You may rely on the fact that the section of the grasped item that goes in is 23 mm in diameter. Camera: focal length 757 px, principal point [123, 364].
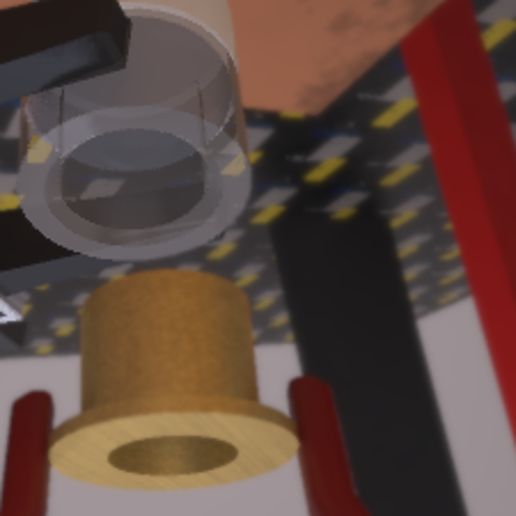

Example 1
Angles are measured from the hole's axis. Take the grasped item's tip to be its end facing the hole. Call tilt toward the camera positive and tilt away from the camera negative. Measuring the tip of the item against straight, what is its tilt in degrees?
+2°
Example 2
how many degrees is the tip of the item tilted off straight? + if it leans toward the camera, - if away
+2°
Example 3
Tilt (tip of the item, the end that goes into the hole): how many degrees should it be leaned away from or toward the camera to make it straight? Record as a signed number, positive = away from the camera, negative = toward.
2°
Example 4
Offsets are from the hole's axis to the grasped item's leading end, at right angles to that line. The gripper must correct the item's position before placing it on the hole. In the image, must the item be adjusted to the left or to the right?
To the left
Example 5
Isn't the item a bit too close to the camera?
Yes
